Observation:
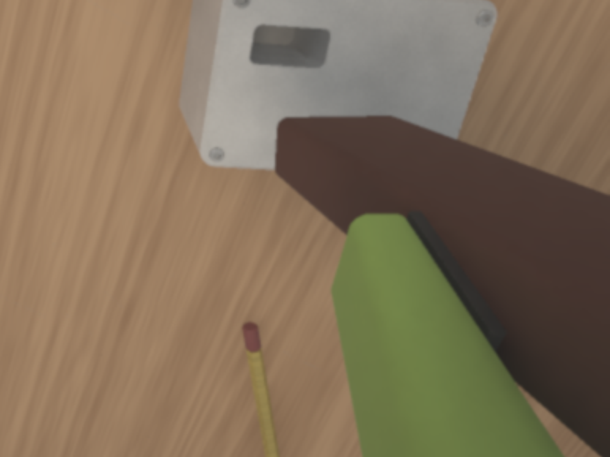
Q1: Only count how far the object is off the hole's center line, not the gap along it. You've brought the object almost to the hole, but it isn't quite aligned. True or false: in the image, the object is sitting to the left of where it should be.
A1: True

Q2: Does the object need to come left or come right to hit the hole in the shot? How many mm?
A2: Right, 17.1 mm

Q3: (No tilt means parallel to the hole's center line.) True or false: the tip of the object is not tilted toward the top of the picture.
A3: True

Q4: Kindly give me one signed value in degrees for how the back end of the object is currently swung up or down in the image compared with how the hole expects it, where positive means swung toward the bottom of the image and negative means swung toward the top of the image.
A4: -9.9°

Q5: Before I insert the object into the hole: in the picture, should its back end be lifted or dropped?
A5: Dropped

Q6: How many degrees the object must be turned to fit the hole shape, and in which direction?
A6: 4.2° clockwise

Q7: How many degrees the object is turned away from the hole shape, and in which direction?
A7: 4.2° counterclockwise

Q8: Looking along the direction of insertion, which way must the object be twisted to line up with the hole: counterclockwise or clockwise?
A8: clockwise
